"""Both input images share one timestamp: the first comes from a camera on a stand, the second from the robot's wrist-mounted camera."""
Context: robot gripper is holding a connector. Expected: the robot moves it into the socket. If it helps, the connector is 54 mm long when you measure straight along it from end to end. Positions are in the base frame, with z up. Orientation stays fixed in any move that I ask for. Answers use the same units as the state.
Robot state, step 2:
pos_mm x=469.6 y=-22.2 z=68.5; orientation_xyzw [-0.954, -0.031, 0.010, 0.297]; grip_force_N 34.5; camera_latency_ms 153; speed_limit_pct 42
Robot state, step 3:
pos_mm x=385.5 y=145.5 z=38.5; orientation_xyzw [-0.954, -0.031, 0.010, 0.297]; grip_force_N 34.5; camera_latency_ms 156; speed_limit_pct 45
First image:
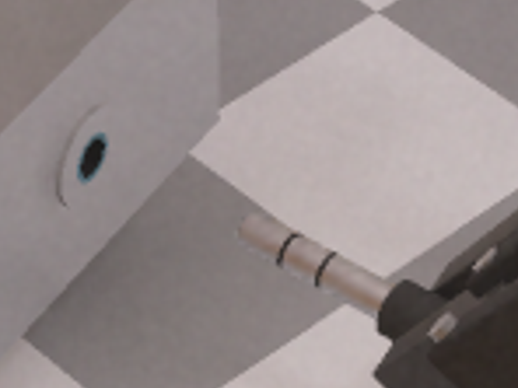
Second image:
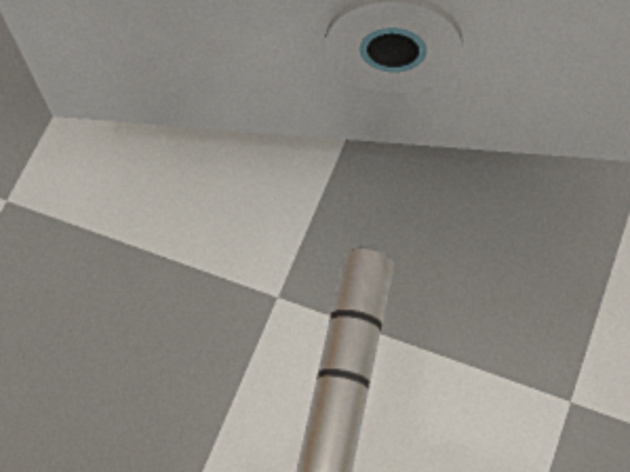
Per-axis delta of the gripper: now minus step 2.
x=-84.1 y=167.7 z=-30.0
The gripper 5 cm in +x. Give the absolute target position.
x=435.5 y=145.5 z=38.5
